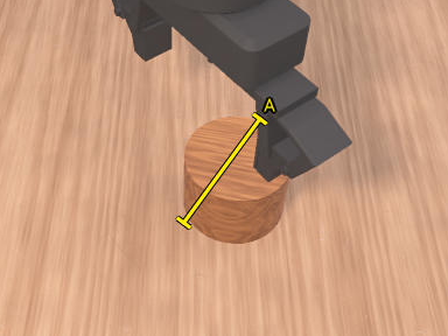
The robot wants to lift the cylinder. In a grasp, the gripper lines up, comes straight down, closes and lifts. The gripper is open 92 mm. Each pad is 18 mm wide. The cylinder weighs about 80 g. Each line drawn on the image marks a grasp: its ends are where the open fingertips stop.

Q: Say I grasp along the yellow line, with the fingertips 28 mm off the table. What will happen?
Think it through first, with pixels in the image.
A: Open fingertips: (183, 222) and (259, 118)
Way in: clear.
The fingers overlap it by 16 mm from their tips.
Width at the pads: 61 mm
Once gripped, the pads press on it head-on.
Weight: about 80 g
Center of mass: (235, 179), 8 mm horizontally from the middle of where it's gripped
The pads can hold that.
Answer: It's held firmly, and lifts cleanly.
